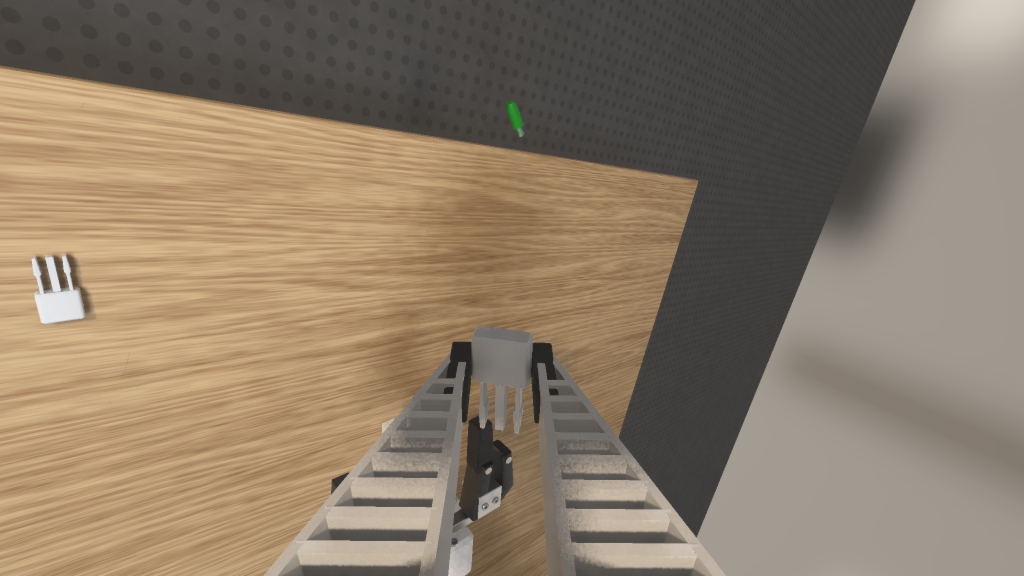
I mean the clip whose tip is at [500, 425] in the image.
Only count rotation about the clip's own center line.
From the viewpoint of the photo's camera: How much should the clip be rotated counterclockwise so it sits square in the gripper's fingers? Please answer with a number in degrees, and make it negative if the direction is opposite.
11
